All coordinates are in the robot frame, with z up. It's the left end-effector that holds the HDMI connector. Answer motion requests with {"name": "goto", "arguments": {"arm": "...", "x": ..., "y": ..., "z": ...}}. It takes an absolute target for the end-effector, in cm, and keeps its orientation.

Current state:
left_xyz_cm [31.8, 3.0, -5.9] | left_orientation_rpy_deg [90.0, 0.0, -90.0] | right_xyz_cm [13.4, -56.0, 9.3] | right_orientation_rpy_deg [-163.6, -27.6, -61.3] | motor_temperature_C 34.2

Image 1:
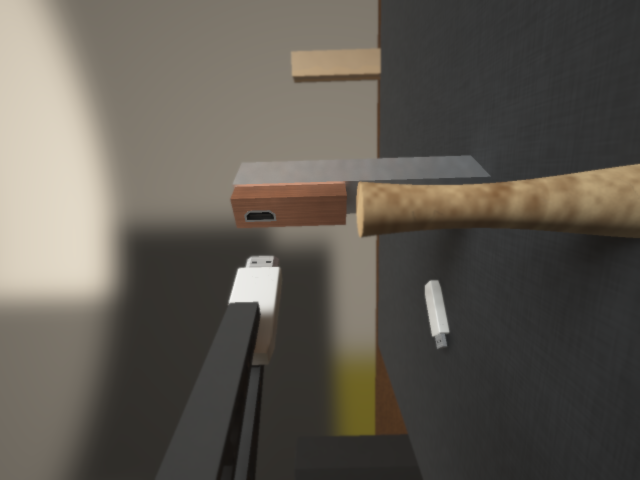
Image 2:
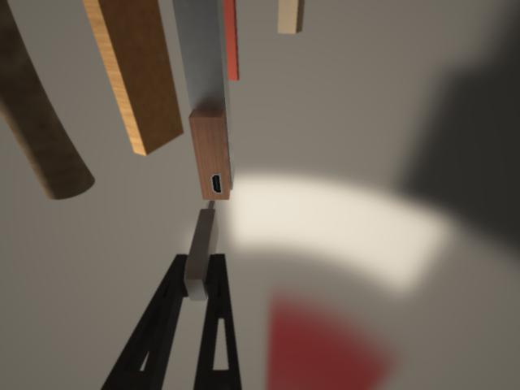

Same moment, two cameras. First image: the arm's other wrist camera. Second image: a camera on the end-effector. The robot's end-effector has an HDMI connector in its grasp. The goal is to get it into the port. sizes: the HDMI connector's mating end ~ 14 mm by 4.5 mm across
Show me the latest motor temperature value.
34.2 C

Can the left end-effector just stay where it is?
{"name": "goto", "arguments": {"arm": "left", "x": 31.8, "y": 3.0, "z": -5.9}}
